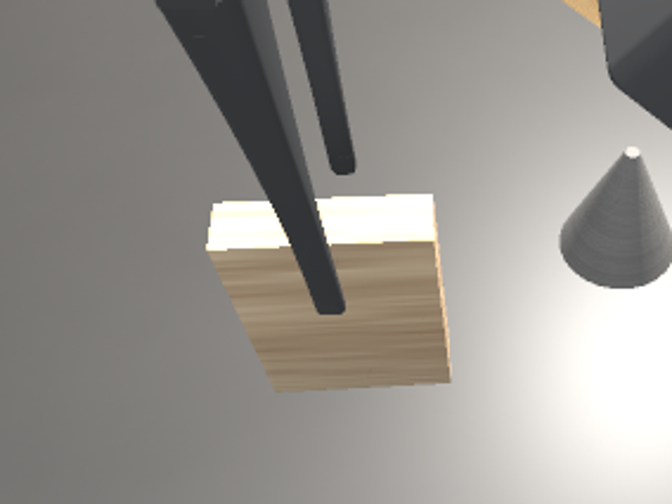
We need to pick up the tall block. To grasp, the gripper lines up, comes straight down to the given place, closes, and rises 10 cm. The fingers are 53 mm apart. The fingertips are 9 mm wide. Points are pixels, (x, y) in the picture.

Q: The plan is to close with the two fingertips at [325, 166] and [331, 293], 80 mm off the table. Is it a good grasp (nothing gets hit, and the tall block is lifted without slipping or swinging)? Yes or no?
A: Yes
